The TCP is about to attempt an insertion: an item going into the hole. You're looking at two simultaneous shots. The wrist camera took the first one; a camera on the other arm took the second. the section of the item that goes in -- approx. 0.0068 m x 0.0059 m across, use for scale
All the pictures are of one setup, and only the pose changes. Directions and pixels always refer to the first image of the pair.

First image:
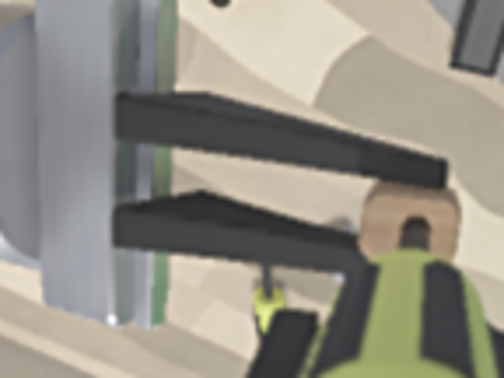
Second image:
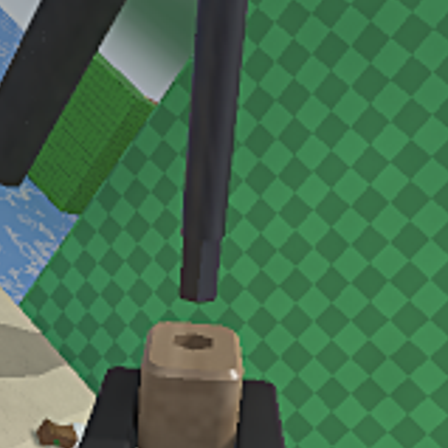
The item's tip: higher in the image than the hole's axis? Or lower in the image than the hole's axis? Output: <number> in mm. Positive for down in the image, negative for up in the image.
0

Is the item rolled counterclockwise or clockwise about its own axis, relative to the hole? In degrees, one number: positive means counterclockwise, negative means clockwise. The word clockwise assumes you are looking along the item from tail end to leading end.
0

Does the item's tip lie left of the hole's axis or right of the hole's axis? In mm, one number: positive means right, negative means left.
0

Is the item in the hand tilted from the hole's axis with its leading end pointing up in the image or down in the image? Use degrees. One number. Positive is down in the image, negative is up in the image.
0

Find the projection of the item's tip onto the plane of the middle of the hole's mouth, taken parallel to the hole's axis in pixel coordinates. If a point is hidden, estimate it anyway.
[415, 229]

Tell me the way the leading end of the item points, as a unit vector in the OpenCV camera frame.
[0.09, -0.33, 0.94]

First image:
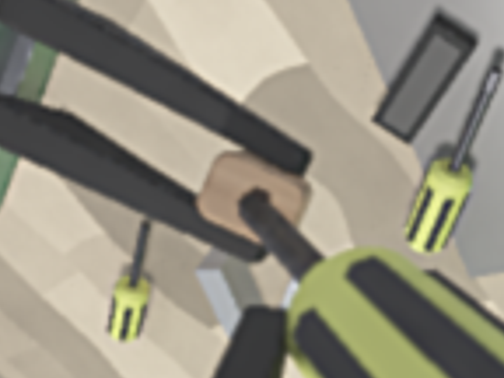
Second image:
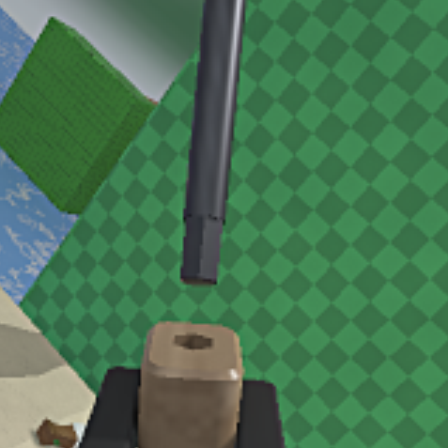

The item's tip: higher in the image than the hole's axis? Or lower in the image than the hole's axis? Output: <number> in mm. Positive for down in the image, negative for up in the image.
0

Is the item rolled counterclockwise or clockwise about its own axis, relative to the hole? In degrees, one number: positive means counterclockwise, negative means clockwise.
0

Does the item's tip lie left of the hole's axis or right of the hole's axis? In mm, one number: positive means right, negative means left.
0

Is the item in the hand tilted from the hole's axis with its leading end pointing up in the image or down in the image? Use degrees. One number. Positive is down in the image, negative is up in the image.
-12

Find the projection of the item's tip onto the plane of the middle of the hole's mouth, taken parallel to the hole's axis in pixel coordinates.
[258, 202]

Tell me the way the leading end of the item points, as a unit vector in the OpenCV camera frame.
[-0.35, -0.41, 0.84]

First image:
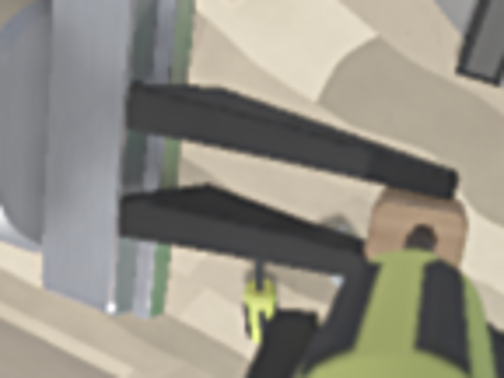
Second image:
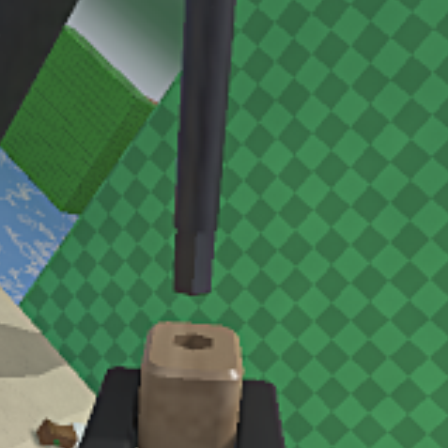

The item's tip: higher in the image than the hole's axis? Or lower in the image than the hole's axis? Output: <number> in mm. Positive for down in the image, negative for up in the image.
-1

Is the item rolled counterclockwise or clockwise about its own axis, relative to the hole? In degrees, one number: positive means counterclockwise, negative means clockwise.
4

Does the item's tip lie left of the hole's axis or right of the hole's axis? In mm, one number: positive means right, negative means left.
0

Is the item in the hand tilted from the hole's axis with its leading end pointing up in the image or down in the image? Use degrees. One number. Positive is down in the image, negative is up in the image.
1

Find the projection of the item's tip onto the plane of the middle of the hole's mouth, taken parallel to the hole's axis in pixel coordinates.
[420, 233]

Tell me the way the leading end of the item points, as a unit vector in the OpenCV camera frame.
[0.11, -0.31, 0.94]

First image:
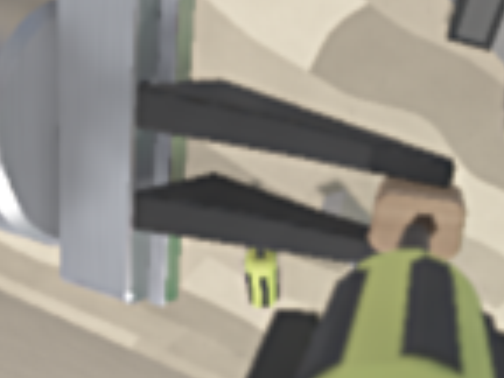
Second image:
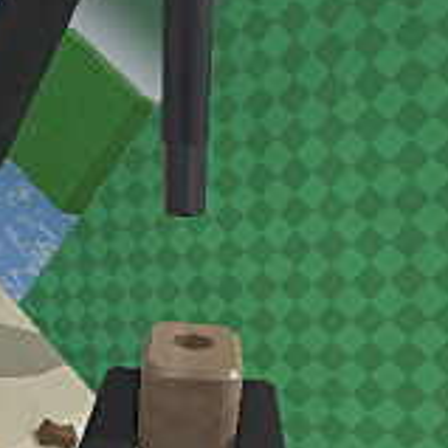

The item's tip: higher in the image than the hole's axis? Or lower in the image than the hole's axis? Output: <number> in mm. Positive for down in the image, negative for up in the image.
-3

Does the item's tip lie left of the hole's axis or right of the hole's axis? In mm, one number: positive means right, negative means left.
-2

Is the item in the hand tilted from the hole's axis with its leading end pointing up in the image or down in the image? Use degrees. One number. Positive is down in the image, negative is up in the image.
3

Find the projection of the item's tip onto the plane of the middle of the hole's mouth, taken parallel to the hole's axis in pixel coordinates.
[415, 212]

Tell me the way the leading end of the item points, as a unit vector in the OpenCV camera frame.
[0.09, -0.33, 0.94]
